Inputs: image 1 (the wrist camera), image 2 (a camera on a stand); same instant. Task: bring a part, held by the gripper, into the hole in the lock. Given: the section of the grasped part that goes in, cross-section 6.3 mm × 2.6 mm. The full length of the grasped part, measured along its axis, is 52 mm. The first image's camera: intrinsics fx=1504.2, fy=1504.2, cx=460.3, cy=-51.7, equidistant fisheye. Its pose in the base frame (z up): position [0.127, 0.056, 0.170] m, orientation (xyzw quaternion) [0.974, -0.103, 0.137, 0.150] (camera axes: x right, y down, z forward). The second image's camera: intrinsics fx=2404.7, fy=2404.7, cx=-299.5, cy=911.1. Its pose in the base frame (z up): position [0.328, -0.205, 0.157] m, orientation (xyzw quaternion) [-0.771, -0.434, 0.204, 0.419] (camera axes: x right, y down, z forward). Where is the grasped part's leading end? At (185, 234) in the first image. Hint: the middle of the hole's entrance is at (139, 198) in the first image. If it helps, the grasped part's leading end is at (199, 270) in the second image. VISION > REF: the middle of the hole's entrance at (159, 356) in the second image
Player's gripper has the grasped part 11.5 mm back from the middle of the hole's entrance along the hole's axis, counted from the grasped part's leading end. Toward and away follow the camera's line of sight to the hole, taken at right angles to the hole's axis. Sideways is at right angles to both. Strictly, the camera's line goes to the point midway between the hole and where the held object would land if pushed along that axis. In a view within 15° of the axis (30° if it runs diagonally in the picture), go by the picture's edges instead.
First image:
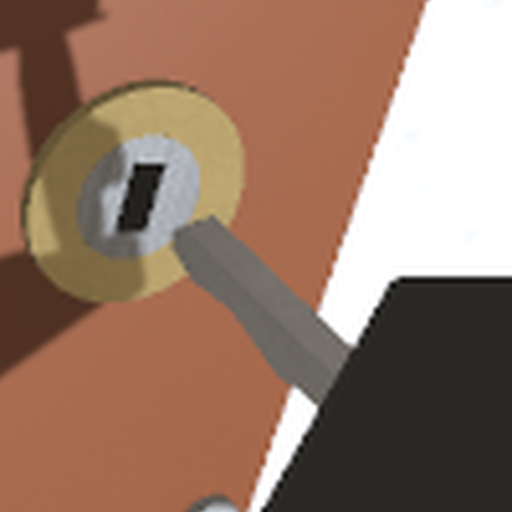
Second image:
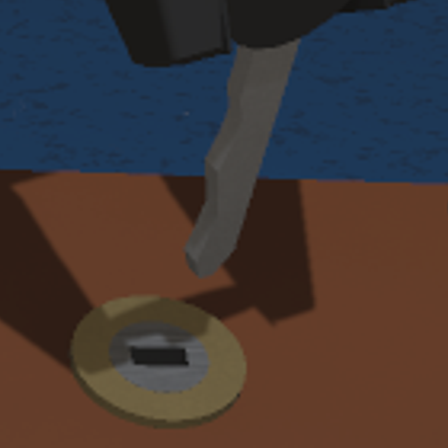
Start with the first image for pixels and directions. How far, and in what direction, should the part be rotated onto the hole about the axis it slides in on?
25 degrees clockwise
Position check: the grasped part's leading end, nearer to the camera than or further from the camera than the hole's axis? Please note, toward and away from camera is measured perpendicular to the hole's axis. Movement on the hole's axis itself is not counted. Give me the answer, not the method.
Nearer
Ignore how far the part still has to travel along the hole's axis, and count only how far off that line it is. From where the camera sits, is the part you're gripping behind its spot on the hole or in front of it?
In front
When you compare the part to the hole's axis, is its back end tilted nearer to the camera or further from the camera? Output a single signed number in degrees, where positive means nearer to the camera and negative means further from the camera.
1
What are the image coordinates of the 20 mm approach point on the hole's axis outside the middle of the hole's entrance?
(256, 316)
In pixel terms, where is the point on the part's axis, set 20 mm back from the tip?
(318, 367)
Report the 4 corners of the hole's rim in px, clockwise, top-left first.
(134, 162), (165, 164), (144, 233), (113, 232)
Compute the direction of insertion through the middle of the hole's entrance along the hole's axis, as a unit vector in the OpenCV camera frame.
[-0.61, -0.34, 0.71]
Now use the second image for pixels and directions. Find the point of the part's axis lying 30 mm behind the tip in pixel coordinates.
(264, 54)
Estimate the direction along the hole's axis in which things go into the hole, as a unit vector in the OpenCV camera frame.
[-0.07, 0.55, 0.83]
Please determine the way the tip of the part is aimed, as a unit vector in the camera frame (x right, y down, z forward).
[-0.06, 0.56, 0.83]
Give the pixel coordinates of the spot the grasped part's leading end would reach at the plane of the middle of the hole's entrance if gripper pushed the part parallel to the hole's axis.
(177, 342)
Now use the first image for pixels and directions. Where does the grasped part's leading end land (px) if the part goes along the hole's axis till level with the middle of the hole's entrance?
(122, 170)
